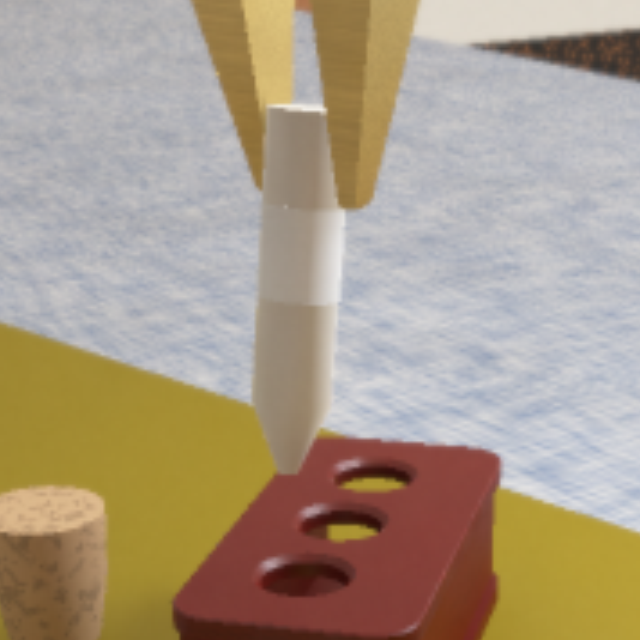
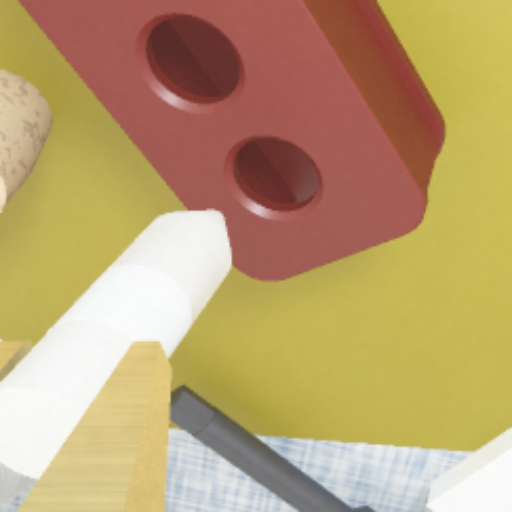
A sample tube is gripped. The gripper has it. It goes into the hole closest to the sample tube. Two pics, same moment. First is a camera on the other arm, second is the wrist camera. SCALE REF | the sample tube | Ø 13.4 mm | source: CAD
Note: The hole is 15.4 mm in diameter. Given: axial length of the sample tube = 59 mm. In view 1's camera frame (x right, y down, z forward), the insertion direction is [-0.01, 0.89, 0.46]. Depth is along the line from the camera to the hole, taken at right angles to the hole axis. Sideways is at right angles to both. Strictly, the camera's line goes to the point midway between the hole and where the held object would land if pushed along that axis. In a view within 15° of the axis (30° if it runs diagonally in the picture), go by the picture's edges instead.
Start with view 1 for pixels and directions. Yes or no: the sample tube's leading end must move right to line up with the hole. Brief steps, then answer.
Tip at [287, 472], hole at [304, 574]
Gap along the axis ≈ 16.9 mm
Pushed straight in, it lands at [291, 562]
Its miss has a component of 13.0 px left
Scale that way ≈ 5.8 px/mm
Offset = 13.0 / 5.8 = 2.2 mm
=> Yes
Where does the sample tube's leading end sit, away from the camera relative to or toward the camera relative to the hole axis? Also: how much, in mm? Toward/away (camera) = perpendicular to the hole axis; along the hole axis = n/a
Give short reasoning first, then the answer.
View 1: tip at [287, 472], hole at [304, 574]
View 2: tip at [214, 219], hole at [273, 179]
Let g be the gap along the axis, d the offset away from view 1's camera, and s the offset to the right in view 1
s ≈ -2.2 mm
In view 1 it looks 17.4 mm out along the axis: 0.91 g + 0.42 d = 17.4
In view 2 it looks -5.4 mm across the axis (right is positive): -0.96 d + 0.27 s = -5.4
Solving: g = 16.8 mm, d = 5.0 mm
=> Away, 5.0 mm
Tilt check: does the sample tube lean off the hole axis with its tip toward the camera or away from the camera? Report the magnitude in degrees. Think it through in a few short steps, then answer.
If it were straight, the sample tube would be seen about 68° from end-on
It's seen about 74° from end-on
Its rear end leans 74 - 68 = 6° away from the camera, so its tip points toward the camera
=> Toward, 6°
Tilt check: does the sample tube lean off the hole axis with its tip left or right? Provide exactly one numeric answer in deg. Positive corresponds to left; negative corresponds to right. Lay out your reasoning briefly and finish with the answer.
Tip at [287, 472]
50 mm back along its center line: [305, 168]
If it were straight, that would be at [275, 173]
The difference has a component of 30.7 px right
At about 6.36 px/mm, that's 30.7 / 6.36 = 4.8 mm
Its rear end leans asin(4.8 / 50) = 6° that way, so its tip points left
=> 6
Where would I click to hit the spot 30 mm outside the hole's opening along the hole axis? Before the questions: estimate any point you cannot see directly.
[298, 408]
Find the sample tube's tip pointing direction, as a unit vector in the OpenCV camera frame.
[-0.09, 0.93, 0.35]
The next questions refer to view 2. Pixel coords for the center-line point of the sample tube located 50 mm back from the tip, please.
[75, 389]
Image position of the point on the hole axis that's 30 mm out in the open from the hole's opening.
[223, 276]
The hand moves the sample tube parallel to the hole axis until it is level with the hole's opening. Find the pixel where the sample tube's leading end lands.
[243, 168]
